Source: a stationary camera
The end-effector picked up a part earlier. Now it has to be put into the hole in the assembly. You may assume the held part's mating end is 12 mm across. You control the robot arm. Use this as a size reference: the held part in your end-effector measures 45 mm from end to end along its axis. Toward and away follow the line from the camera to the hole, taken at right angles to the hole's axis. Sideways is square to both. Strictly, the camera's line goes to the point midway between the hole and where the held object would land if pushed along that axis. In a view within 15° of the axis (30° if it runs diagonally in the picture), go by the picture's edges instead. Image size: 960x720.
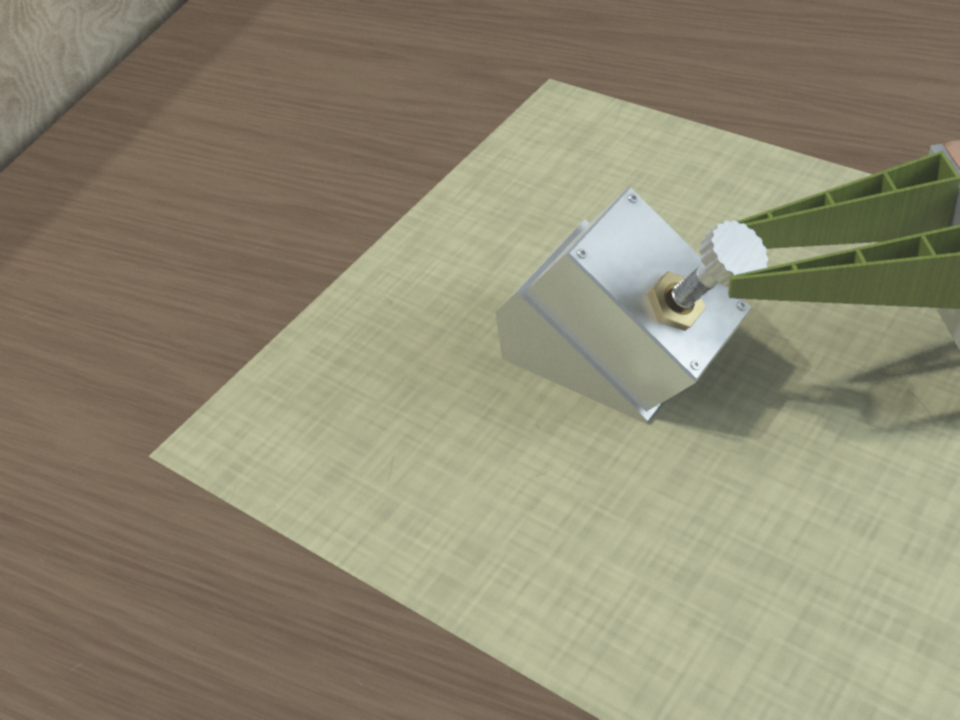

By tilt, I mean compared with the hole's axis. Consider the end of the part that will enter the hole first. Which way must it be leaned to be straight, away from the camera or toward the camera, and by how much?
Away from the camera, 4°
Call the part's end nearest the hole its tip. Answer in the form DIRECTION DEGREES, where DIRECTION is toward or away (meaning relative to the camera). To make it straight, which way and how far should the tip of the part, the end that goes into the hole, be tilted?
away 4
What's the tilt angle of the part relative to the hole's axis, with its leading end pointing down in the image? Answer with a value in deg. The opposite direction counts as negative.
2
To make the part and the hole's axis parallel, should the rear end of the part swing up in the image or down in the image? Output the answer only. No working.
down
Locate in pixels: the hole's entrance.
(679, 298)
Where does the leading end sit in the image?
(682, 296)
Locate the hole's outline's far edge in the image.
(688, 292)
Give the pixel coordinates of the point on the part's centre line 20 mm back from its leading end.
(707, 276)
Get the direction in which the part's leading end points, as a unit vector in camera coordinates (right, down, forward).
[-0.41, 0.40, 0.82]
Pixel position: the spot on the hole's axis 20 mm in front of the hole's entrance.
(703, 281)
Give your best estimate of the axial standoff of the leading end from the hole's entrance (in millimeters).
2.5
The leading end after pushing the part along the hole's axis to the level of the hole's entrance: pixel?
(679, 298)
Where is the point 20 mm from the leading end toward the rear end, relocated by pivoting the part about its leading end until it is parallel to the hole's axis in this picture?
(706, 279)
